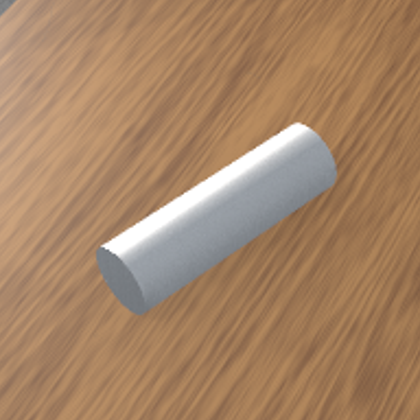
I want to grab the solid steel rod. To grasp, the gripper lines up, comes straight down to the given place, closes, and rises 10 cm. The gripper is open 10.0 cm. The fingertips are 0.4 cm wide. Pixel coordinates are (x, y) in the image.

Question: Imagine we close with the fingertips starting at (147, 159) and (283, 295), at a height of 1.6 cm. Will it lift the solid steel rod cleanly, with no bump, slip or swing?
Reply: Yes
